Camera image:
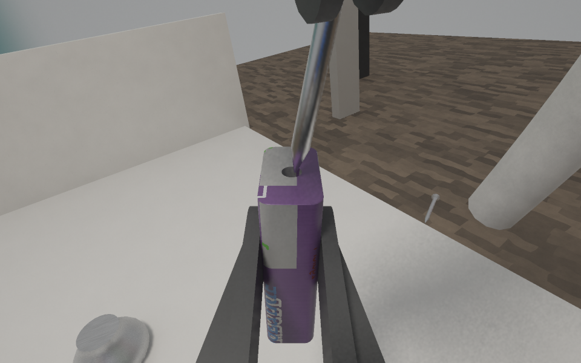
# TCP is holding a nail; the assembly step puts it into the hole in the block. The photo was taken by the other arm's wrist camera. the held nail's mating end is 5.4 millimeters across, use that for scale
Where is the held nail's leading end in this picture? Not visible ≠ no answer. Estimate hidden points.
(295, 172)

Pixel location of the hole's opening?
(291, 171)

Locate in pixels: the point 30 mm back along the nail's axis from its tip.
(317, 68)

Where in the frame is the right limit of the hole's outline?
(302, 171)

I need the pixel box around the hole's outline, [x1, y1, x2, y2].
[281, 166, 301, 177]

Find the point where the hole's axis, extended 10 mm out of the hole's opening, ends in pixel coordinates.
(291, 142)

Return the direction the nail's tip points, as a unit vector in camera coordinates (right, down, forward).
[-0.17, 0.84, 0.51]

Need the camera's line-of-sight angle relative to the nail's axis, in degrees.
61°

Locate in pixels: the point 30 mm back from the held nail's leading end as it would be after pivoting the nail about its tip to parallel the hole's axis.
(296, 67)

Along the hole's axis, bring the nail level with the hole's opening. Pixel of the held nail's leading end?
(295, 177)

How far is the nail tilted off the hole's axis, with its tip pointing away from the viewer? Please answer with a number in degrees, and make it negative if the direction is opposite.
-3

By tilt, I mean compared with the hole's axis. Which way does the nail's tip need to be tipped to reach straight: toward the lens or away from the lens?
Away from the lens, by 3°.

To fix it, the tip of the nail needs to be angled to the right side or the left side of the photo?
It needs to be angled to the right side.

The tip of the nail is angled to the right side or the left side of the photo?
It is angled to the left side.

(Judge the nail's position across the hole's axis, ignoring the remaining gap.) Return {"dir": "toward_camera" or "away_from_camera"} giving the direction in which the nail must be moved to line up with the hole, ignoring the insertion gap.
{"dir": "away_from_camera"}

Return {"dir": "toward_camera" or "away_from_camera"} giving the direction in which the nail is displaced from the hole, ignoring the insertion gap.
{"dir": "toward_camera"}
